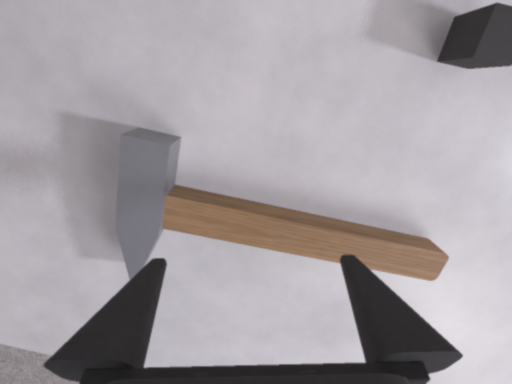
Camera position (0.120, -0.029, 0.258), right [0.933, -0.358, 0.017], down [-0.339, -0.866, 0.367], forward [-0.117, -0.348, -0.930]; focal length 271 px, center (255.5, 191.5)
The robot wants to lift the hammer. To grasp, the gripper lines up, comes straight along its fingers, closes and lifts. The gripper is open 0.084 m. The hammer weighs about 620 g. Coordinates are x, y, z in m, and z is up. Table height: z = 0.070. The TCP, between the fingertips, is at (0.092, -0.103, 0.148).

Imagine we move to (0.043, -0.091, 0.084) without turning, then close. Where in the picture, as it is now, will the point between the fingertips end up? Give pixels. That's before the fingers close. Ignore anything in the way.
(182, 213)

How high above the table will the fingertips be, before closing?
0.014 m

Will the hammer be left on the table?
Yes

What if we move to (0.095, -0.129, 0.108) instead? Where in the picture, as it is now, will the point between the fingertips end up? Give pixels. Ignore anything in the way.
(270, 252)

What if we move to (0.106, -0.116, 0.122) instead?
(282, 242)

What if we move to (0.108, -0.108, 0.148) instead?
(287, 257)

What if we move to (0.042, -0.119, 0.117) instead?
(188, 273)

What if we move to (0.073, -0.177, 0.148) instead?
(267, 368)

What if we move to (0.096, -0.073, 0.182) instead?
(233, 247)
